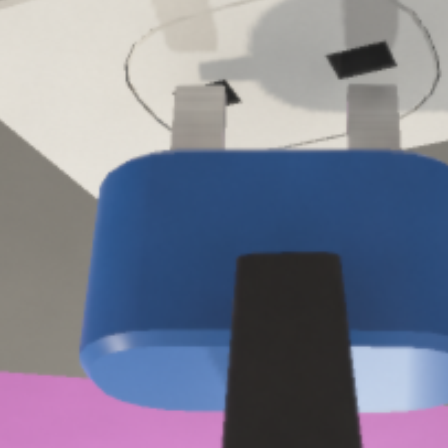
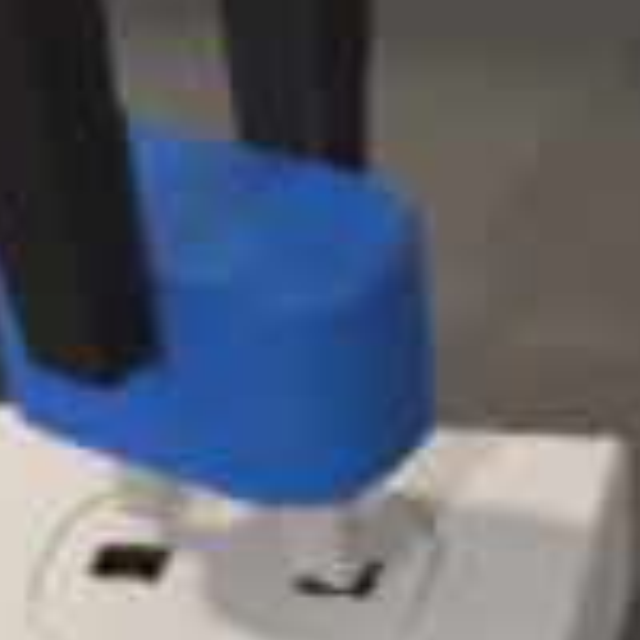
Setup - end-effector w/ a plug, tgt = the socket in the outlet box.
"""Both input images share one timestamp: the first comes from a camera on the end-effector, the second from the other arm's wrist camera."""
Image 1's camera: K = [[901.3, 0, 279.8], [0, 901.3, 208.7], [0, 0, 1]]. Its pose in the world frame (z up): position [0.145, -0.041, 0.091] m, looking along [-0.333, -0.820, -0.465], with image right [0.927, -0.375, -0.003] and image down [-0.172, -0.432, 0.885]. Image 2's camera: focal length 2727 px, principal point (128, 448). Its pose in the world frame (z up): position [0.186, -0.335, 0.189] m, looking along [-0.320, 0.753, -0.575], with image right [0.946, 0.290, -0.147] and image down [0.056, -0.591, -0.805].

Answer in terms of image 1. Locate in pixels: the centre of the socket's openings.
(282, 79)
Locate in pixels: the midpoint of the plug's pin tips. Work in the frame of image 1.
(286, 91)
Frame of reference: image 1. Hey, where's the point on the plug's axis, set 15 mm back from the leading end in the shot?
(285, 192)
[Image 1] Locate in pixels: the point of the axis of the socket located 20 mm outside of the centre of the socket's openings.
(281, 213)
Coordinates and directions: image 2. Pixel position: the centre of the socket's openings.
(233, 569)
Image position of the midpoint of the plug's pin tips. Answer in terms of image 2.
(241, 542)
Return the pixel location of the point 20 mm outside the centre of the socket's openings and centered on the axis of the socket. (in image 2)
(207, 408)
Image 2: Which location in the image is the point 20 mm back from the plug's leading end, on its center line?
(216, 376)
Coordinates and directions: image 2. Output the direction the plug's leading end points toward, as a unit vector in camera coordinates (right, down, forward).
[0.14, 0.82, 0.56]
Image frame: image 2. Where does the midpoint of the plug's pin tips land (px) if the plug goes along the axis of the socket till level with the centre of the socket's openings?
(244, 564)
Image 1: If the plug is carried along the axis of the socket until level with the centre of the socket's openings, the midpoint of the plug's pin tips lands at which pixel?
(286, 74)
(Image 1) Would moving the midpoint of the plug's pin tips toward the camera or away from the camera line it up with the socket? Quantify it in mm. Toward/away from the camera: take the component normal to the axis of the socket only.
1 mm away
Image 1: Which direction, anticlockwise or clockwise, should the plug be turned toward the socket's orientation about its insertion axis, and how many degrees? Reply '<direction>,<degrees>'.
anticlockwise,21
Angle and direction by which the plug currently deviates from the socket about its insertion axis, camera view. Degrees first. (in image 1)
21° clockwise
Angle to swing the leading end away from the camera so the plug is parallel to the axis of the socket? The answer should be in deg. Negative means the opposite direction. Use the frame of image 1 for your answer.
-1
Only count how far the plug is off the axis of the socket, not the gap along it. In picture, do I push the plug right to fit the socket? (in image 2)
No
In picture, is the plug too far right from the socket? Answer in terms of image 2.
Yes
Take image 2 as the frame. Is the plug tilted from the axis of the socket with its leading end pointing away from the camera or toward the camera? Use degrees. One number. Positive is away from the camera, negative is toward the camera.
-1
